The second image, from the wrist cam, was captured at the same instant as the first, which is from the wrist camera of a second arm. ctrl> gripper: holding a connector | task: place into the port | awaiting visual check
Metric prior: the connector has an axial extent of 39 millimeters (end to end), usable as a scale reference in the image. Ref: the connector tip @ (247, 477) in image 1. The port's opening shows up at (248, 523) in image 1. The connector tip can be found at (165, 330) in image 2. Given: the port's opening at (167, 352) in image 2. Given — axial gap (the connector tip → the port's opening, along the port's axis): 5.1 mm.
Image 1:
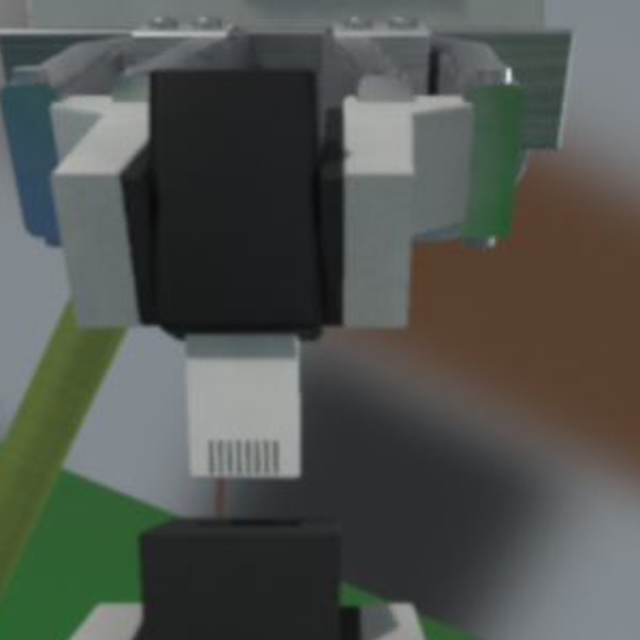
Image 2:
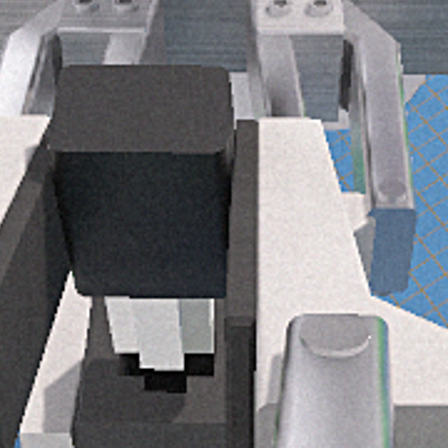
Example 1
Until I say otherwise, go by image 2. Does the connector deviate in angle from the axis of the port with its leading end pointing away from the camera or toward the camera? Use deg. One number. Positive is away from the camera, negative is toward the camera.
0
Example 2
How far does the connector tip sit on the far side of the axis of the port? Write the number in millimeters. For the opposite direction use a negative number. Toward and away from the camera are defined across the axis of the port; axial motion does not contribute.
0
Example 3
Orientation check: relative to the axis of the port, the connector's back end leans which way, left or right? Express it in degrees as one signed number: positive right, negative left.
0
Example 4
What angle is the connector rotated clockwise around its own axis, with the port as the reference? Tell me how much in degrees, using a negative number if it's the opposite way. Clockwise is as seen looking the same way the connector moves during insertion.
0
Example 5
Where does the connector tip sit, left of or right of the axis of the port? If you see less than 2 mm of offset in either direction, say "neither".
neither
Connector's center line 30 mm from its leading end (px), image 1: (239, 183)
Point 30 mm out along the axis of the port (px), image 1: (241, 236)
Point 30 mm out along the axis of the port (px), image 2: (151, 200)
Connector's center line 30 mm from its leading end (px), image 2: (147, 167)
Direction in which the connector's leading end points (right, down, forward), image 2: [0.00, 0.62, 0.79]
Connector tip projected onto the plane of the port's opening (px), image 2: (167, 352)
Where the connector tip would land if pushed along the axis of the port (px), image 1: (248, 523)
